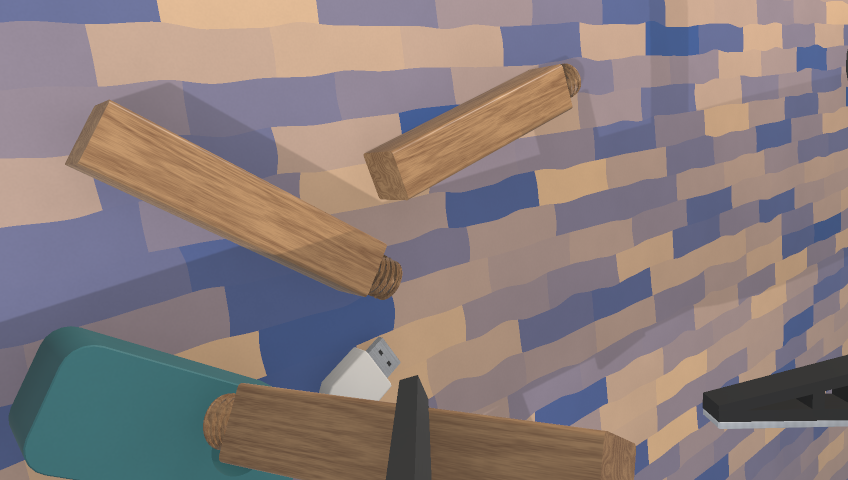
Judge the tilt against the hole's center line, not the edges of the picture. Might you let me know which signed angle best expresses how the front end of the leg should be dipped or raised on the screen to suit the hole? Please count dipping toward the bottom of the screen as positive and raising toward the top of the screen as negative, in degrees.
-5°

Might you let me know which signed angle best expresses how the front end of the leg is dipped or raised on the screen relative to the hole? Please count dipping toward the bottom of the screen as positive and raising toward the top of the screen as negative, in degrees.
+5°

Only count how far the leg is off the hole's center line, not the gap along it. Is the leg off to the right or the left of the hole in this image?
The left

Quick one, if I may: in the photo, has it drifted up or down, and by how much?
Up, 10 mm

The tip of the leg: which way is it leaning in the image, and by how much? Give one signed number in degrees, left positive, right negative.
17°

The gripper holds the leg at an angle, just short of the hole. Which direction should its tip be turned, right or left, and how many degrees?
Right, 17 degrees
